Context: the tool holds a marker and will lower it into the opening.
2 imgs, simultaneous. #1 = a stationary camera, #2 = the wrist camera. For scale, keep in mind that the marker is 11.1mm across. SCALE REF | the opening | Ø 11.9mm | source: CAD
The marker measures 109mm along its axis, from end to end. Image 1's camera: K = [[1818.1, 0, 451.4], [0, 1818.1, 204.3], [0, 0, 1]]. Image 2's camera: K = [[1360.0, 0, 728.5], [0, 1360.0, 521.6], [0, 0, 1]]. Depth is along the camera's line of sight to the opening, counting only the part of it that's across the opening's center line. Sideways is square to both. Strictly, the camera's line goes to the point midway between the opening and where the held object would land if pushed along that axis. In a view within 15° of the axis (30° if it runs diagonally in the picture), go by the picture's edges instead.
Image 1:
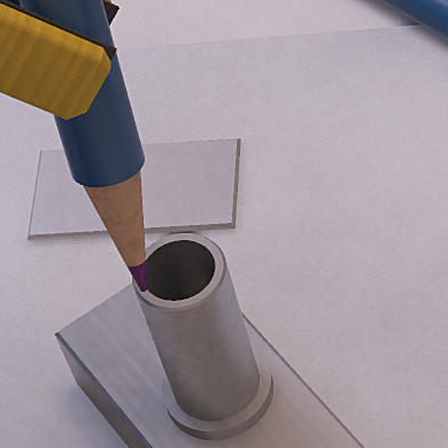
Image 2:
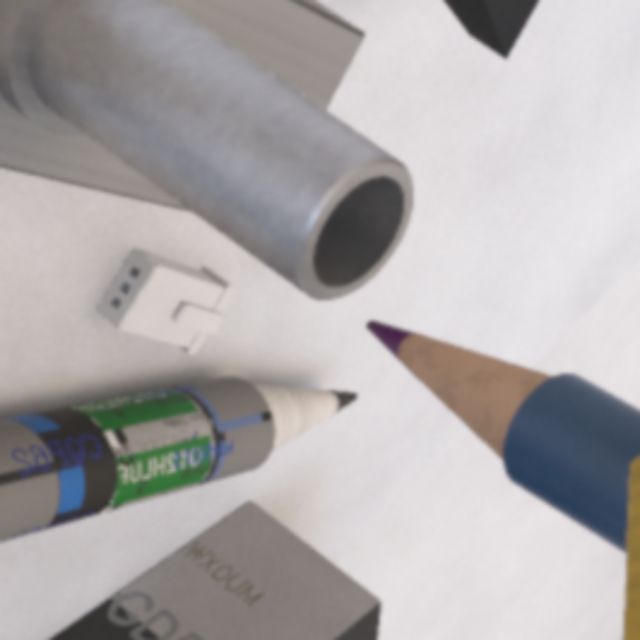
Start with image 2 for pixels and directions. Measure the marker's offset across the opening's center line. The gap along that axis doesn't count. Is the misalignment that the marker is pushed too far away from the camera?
Yes
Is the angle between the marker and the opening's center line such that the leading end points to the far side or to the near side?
Far side
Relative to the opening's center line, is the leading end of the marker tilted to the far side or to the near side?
Far side
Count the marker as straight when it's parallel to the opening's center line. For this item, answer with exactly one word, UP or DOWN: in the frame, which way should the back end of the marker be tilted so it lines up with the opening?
DOWN
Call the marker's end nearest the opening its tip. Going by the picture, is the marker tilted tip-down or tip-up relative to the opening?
tip-down
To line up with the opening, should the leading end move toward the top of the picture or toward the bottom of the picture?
Up
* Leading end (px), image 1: (143, 289)
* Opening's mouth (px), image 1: (178, 270)
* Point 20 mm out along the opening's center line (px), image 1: (153, 194)
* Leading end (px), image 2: (370, 324)
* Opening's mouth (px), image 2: (360, 232)
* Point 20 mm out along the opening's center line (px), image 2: (524, 348)
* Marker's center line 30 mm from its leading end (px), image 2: (597, 459)
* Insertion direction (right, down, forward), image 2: [-0.80, -0.57, 0.20]
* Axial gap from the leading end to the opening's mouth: 4.2 mm
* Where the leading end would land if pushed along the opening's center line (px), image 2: (338, 301)
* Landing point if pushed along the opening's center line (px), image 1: (149, 304)
